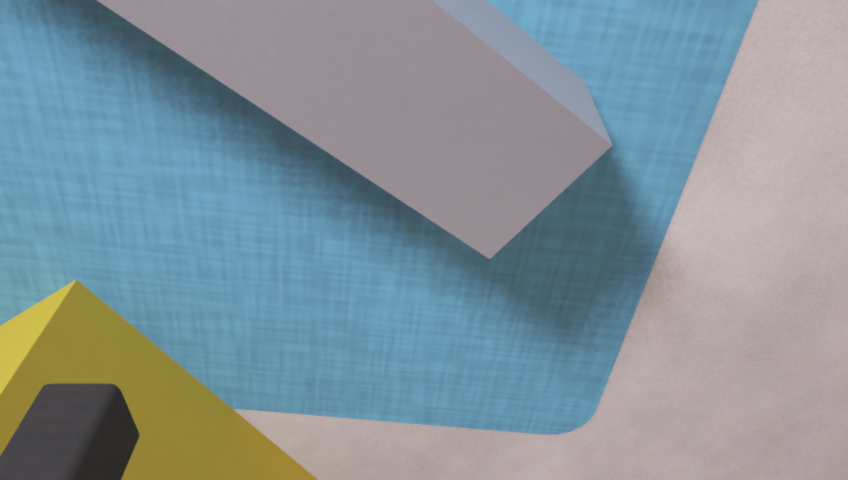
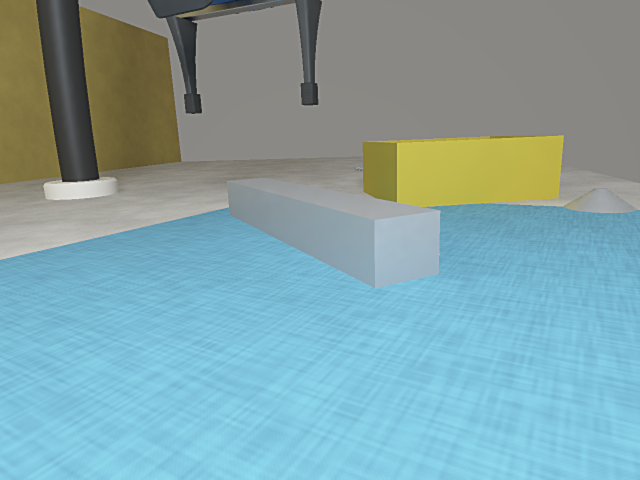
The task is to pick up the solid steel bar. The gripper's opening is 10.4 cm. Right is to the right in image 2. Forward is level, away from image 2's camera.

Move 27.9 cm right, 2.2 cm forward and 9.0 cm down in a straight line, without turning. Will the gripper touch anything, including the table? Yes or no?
Yes
